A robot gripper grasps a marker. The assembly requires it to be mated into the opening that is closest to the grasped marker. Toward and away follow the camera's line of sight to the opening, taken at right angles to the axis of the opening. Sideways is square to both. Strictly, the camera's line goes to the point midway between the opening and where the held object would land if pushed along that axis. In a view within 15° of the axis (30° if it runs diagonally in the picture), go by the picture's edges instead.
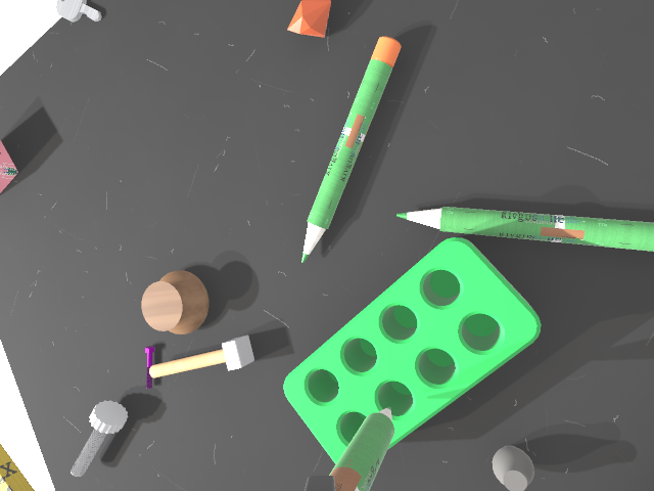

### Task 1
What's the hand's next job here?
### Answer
It's lined up and straight, so guide it straight in.
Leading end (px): [389, 408]
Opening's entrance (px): [394, 399]
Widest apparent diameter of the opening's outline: 37 px
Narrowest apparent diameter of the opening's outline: 33 px
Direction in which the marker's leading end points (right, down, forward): [0.33, 0.00, 0.94]
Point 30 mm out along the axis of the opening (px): [382, 422]
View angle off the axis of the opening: 22°
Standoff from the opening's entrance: 0.93 cm
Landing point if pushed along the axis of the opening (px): [393, 401]
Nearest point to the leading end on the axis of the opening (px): [391, 406]
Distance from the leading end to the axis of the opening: 0.12 cm
